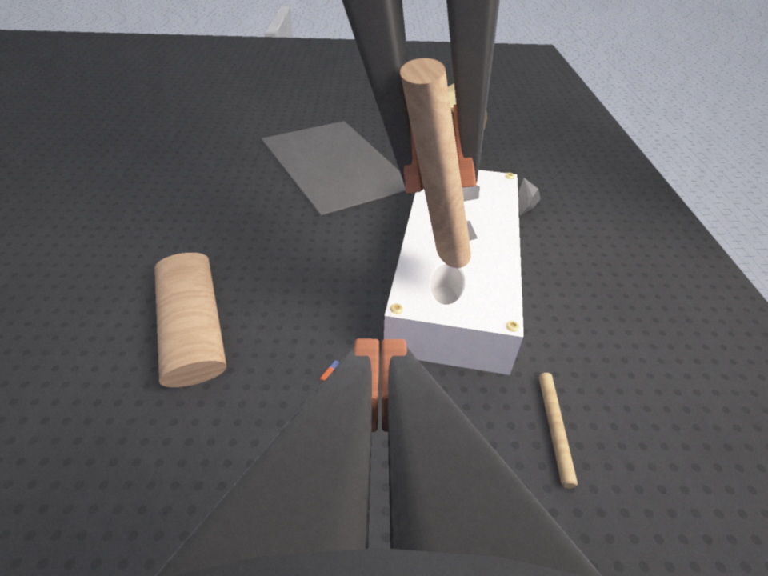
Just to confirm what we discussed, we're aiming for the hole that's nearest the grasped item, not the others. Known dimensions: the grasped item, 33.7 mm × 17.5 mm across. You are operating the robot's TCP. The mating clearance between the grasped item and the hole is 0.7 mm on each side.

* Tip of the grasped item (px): (453, 249)
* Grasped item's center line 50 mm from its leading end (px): (438, 166)
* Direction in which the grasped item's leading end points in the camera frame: [0.23, 0.73, 0.65]
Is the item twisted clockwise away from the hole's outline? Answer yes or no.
No
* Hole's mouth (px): (447, 282)
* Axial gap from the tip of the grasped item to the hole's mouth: 2.38 cm
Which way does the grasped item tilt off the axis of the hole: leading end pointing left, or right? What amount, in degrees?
Right, 15°
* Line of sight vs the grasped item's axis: 52°
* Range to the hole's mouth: 27.1 cm
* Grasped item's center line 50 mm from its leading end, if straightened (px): (466, 165)
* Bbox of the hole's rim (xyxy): [430, 262, 463, 303]
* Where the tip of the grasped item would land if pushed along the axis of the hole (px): (447, 281)
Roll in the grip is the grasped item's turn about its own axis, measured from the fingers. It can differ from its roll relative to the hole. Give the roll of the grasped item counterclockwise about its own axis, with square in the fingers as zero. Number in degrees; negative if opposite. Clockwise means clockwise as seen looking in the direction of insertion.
+20
